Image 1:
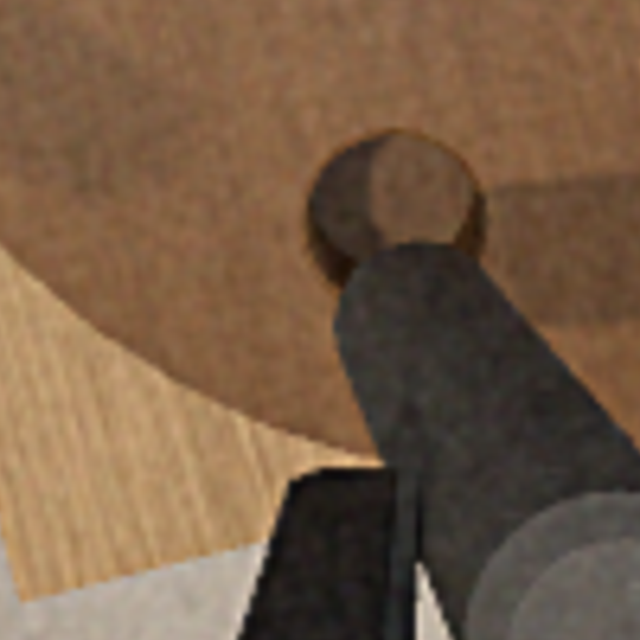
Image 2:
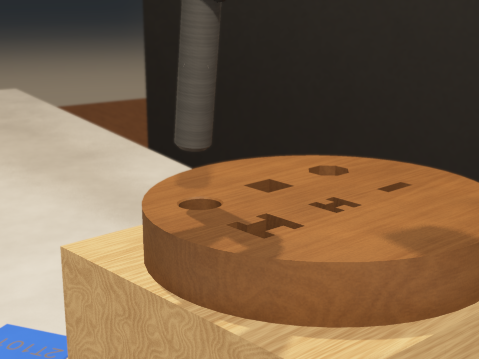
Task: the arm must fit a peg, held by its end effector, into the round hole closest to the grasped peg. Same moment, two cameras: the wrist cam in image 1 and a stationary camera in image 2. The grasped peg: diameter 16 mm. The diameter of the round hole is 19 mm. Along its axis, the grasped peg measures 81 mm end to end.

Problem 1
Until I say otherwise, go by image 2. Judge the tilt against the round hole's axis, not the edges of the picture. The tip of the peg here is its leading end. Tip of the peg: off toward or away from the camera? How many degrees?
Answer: Away, 5°
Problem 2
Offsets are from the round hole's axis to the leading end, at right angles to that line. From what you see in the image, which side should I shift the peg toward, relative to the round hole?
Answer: The right
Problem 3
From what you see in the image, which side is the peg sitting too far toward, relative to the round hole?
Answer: The left
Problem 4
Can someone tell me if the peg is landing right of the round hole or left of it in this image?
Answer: It's landing left of it.
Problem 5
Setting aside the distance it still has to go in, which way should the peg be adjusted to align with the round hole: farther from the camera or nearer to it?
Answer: Farther
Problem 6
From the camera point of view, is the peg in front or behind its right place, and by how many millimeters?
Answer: In front, 3.4 mm
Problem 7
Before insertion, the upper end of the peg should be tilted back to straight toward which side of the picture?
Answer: Left
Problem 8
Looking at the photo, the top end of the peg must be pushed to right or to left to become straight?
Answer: left
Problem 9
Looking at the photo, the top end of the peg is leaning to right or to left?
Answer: right
